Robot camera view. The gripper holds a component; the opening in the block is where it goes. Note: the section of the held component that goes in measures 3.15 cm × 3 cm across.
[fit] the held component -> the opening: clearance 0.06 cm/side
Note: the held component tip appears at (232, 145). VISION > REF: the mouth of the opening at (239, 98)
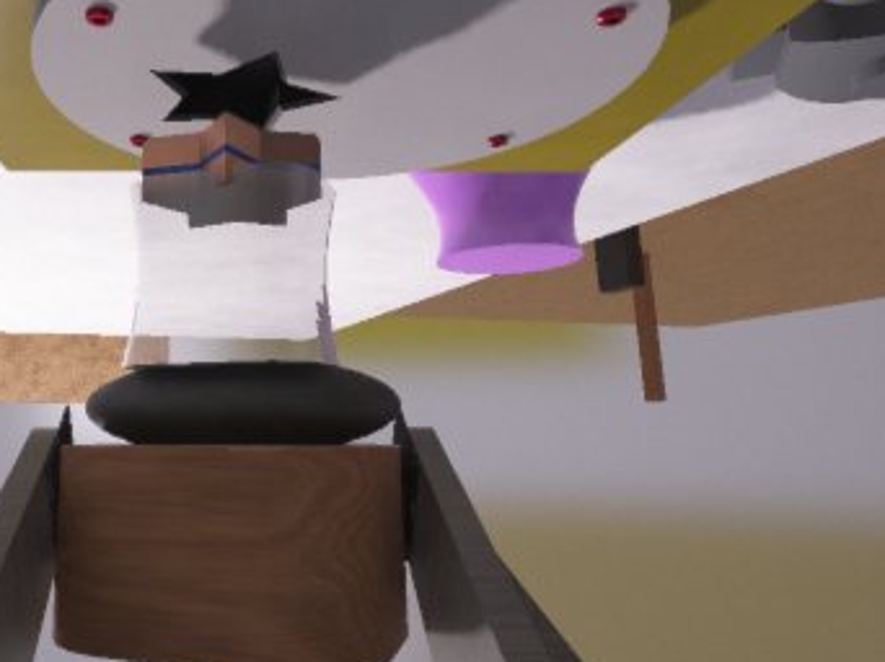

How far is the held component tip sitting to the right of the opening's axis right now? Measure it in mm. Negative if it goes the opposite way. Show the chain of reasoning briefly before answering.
Tip at (232, 145), opening at (239, 98)
Gap along the axis ≈ 10.6 mm
Pushed straight in, it lands at (232, 91)
Its miss has a component of 6.4 px left
Scale that way ≈ 5.31 px/mm
Offset = 6.4 / 5.31 = 1.2 mm
So: -1.2
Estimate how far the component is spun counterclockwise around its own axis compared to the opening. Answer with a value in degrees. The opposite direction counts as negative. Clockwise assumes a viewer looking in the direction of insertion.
22
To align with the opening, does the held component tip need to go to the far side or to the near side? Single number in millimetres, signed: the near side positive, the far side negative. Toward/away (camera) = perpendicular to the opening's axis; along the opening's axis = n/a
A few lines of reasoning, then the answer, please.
Tip at (232, 145), opening at (239, 98)
Gap along the axis ≈ 10.6 mm
Pushed straight in, it lands at (232, 91)
Its miss has a component of 6.2 px to the near side
Scale that way ≈ 2.26 px/mm
Offset = 6.2 / 2.26 = 2.7 mm
So: -2.7
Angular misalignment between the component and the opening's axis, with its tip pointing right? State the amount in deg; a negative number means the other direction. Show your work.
Tip at (232, 145)
50 mm back along its center line: (232, 423)
If it were straight, that would be at (232, 423)
The difference has a component of 0.0 px right
At about 5.89 px/mm, that's 0.0 / 5.89 = 0.0 mm
Its tail end leans asin(0.0 / 50) = 0° that way
So: 0
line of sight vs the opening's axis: 66°
